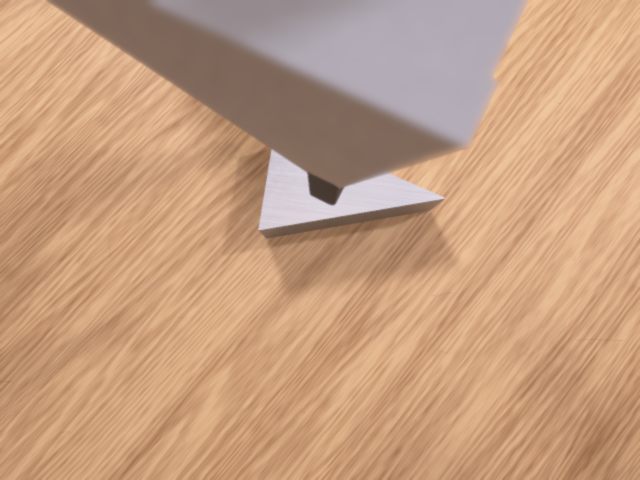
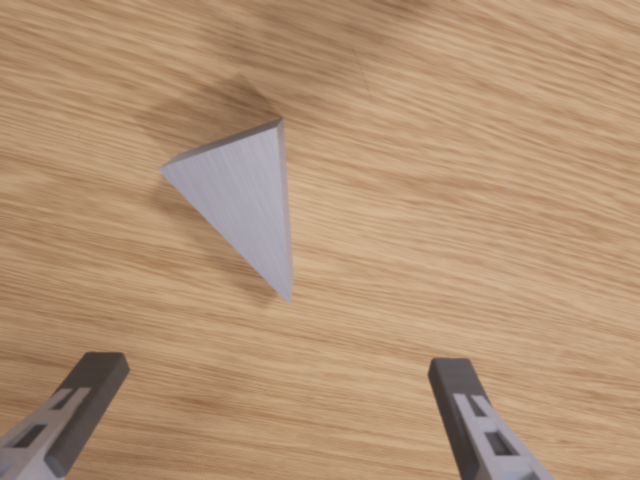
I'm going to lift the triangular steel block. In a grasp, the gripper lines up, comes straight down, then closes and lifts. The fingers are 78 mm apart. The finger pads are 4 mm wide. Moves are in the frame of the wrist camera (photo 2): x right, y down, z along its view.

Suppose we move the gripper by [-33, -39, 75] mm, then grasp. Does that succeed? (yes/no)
yes

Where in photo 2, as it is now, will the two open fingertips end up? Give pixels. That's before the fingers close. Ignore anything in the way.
[149, 224] and [309, 227]

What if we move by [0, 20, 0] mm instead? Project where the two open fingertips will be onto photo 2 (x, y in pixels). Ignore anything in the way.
[128, 436] and [428, 441]

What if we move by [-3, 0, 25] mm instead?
[161, 333] and [393, 337]

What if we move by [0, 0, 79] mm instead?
[220, 303] and [376, 305]
